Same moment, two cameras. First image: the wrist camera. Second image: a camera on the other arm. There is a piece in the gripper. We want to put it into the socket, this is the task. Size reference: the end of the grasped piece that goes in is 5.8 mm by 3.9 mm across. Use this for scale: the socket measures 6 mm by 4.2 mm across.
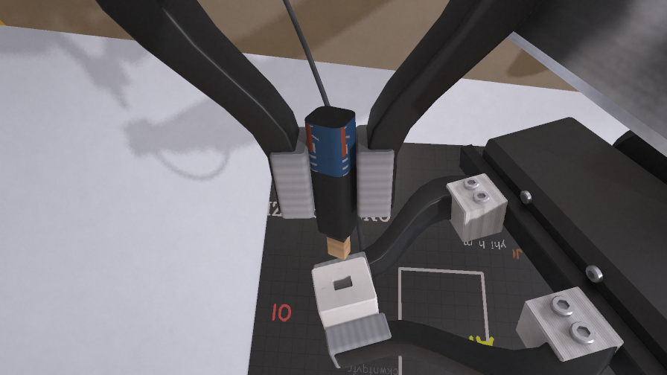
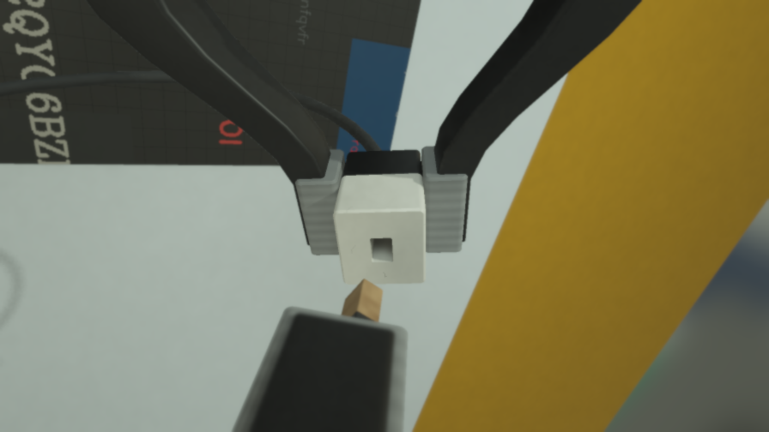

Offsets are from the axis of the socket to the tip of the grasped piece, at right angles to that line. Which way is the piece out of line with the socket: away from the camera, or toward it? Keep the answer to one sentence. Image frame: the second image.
It is out of line toward the camera.
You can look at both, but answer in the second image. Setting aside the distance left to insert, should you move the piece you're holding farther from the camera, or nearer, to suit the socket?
Farther
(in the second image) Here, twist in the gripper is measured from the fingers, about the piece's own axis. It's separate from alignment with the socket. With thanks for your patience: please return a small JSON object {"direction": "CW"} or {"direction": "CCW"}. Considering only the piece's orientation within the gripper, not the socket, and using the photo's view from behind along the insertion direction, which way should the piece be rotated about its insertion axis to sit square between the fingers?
{"direction": "CCW"}
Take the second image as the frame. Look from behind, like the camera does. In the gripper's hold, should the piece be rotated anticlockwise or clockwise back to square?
It should be rotated anticlockwise by 26 degrees.
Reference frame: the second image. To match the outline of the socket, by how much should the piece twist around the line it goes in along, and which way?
Anticlockwise, 39°.
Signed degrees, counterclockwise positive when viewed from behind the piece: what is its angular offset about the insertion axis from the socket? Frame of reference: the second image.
-39
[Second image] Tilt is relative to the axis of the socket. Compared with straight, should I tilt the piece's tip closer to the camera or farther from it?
Closer to the camera.
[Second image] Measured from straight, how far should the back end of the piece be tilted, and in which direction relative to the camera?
5°, away from the camera
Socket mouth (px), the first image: (342, 282)
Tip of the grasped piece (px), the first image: (339, 252)
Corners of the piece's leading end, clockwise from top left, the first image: (333, 245), (350, 251), (344, 260), (327, 254)
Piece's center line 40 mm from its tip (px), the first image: (331, 137)
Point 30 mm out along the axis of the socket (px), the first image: (327, 220)
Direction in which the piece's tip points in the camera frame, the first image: [0.05, 0.78, 0.62]
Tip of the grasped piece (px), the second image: (363, 294)
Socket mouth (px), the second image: (381, 250)
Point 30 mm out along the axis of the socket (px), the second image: (373, 399)
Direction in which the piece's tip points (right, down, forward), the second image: [0.09, -0.49, 0.87]
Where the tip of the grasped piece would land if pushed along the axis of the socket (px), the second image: (368, 246)
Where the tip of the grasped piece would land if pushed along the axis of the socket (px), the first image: (344, 275)
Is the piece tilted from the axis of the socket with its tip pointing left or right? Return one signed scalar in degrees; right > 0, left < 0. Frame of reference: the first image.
-6
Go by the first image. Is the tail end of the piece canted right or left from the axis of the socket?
Right
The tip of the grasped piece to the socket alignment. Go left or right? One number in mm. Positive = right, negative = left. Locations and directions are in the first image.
-1.1
